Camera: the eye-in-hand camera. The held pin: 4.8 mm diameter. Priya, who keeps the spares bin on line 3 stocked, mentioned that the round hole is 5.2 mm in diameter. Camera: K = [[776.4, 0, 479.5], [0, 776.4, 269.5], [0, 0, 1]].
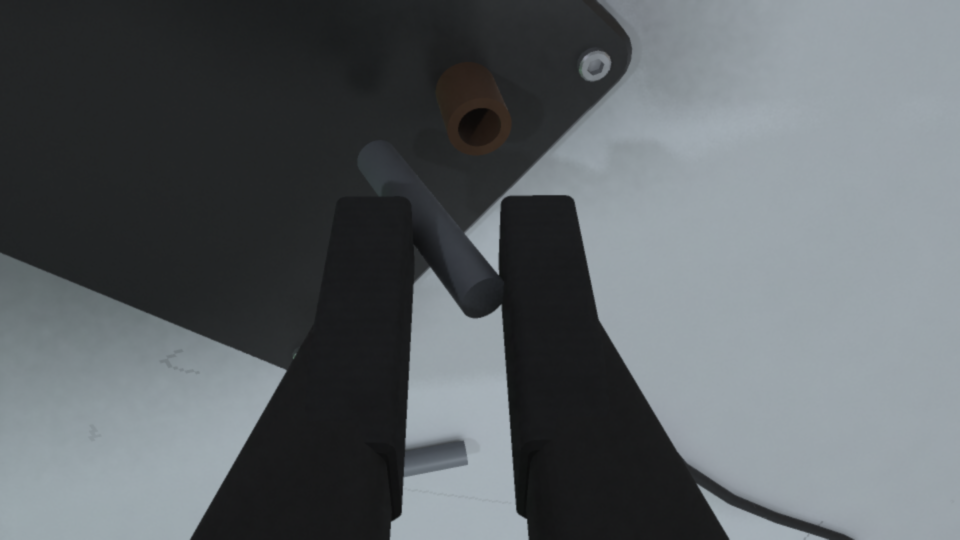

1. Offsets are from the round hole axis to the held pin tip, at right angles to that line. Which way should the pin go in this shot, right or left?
It should go right.

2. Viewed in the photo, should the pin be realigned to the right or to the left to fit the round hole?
Right

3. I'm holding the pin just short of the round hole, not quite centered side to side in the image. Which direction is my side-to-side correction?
Rightward.

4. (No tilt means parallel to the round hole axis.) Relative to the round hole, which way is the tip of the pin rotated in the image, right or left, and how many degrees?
Left, 16 degrees

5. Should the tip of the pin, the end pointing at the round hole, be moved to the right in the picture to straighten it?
Yes

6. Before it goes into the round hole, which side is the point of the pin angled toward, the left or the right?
It's angled toward the left.
